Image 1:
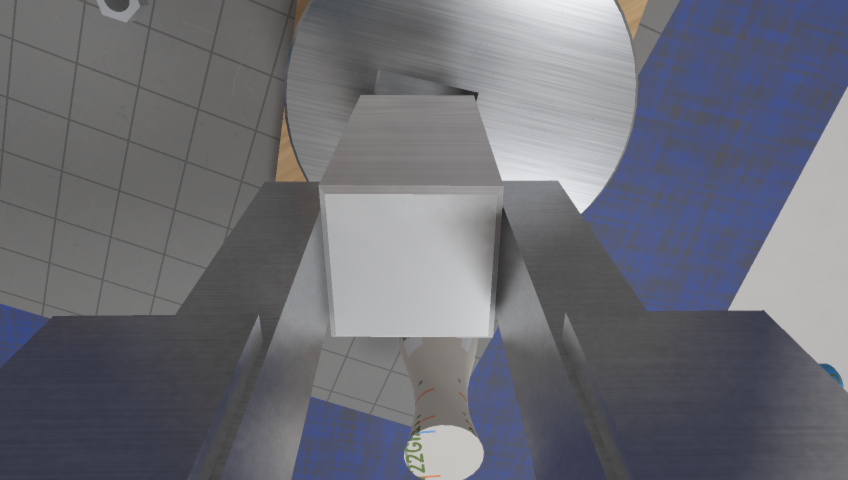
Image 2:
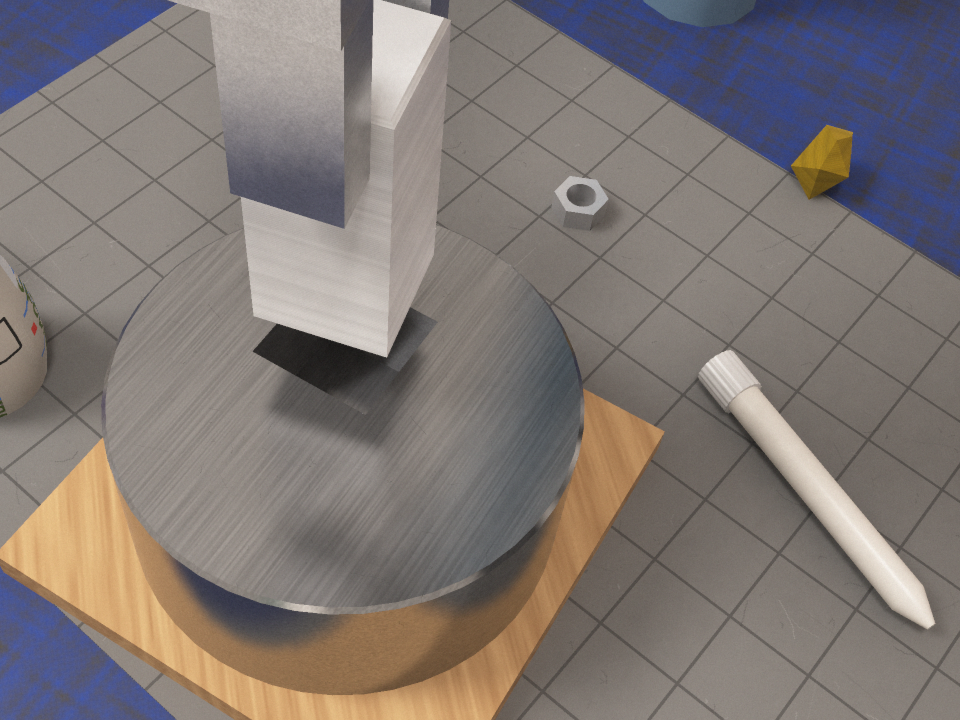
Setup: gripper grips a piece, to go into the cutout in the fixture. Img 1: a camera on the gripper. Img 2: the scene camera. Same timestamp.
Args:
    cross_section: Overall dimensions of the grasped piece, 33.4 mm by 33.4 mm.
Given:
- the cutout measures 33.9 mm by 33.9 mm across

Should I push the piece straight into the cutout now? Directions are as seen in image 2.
No. Turn the piece 13° clockwise, as seen from its tail end. Then guide it straight in.

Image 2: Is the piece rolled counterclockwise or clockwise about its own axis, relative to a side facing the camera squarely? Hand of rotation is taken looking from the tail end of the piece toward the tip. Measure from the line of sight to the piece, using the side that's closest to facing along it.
clockwise

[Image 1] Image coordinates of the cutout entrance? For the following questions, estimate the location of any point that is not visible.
(417, 130)

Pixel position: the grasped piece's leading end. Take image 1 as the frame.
(417, 148)

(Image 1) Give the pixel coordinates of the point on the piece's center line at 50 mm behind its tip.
(414, 214)

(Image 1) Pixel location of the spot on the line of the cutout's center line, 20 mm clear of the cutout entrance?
(417, 148)

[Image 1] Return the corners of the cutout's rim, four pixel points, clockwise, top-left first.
(378, 69), (478, 92), (453, 186), (359, 166)

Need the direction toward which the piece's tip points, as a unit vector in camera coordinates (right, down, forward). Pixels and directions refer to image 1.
[0.00, -0.45, 0.89]

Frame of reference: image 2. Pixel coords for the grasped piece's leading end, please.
(345, 287)

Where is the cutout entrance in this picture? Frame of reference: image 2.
(346, 336)

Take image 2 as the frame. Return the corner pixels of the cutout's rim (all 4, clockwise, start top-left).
(329, 264), (438, 321), (365, 414), (252, 351)

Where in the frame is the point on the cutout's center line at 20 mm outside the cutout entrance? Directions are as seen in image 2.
(346, 288)

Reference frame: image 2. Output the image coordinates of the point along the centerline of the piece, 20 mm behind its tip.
(345, 233)

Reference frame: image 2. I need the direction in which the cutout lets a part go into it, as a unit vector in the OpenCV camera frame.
[-0.08, 0.56, 0.82]

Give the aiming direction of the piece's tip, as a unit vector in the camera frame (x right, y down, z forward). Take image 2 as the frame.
[-0.08, 0.58, 0.81]

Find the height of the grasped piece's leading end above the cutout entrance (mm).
20.2 mm

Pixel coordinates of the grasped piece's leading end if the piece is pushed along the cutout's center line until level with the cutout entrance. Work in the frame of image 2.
(346, 336)

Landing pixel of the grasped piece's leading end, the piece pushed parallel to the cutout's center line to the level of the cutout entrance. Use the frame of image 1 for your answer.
(417, 131)
